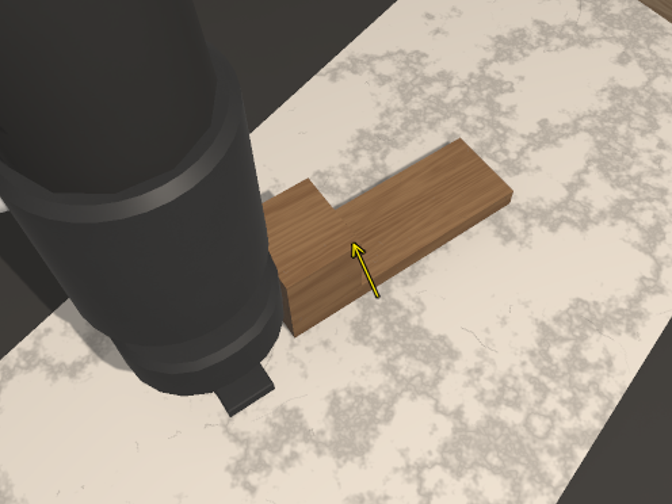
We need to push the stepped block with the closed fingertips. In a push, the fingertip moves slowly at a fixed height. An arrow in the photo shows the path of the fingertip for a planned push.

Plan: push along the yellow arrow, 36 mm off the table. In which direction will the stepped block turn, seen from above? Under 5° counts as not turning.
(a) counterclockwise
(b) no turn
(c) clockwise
b
